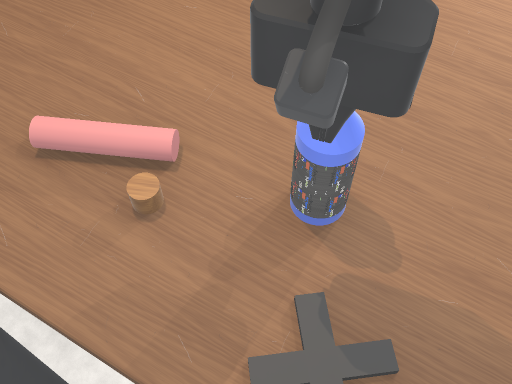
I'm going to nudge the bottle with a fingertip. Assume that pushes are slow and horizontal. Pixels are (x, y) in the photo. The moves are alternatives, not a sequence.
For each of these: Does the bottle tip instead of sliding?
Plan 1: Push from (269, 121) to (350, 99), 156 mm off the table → Yes
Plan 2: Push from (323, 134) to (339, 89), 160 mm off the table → Yes
